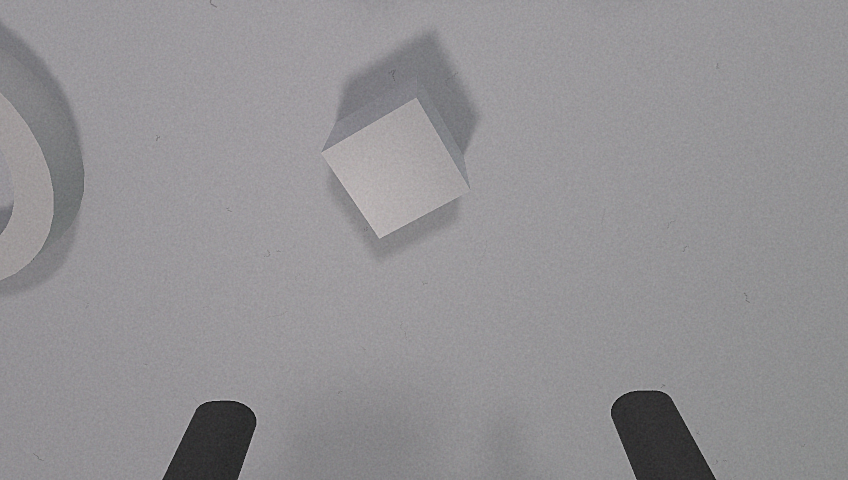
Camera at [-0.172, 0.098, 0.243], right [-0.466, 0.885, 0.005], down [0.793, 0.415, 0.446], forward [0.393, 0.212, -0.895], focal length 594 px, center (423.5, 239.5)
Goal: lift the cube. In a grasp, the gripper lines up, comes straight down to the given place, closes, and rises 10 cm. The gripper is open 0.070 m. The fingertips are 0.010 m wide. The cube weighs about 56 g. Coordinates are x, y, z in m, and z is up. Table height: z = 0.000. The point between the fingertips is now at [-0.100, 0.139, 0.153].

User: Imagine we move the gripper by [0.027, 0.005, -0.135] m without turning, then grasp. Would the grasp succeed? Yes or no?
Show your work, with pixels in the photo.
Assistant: Open fingertips: [324, 236] and [490, 232]
Their height above the table: 0.018 m
Way in: clear.
Between the pads: nothing. They close 0.004 m to the side of it.
Answer: No

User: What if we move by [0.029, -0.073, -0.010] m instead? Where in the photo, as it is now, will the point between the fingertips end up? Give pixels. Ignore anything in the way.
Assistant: [55, 348]

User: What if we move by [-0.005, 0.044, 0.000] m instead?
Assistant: [627, 470]

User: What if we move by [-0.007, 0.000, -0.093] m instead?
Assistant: [437, 200]

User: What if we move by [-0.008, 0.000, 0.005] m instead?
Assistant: [455, 402]

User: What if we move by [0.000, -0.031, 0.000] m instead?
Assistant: [287, 353]

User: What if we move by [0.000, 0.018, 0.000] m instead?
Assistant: [510, 442]

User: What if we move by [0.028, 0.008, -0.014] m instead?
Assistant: [407, 459]
